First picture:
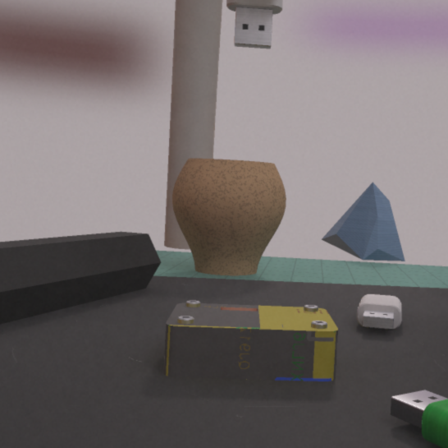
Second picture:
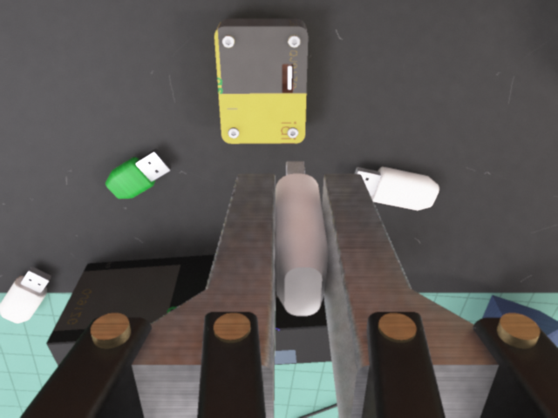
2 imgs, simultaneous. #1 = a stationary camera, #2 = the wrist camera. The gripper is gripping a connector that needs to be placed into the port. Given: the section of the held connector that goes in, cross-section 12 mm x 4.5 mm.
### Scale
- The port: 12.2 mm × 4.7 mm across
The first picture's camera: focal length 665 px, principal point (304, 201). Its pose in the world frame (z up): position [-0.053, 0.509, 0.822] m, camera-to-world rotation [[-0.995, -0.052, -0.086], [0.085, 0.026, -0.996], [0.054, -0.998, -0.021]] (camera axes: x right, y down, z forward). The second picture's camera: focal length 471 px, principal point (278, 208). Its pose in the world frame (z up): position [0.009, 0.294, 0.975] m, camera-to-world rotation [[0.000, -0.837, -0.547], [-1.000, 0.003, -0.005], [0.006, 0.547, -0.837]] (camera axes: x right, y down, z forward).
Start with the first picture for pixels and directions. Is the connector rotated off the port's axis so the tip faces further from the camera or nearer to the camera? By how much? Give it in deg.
0°

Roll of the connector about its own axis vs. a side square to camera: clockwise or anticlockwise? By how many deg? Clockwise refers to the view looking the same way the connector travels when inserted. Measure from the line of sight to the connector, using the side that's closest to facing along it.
0°

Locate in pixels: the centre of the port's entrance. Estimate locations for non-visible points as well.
(239, 309)

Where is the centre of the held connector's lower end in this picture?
(252, 46)

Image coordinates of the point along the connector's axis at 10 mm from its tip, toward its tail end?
(254, 15)

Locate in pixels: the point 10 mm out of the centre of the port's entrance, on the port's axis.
(240, 278)

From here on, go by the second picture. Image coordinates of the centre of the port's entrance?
(287, 78)

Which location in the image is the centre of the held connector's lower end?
(294, 181)

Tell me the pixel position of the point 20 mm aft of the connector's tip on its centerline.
(297, 224)

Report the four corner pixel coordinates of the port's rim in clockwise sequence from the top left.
(282, 64), (293, 64), (293, 93), (282, 93)

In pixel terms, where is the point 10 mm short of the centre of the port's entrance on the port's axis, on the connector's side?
(288, 86)

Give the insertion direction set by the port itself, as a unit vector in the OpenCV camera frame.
[-0.01, -0.55, 0.84]

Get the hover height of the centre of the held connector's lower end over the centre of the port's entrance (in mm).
86.2

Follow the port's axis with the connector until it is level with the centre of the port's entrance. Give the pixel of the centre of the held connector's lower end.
(287, 78)

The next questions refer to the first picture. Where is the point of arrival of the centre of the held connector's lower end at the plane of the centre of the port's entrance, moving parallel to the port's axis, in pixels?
(239, 309)
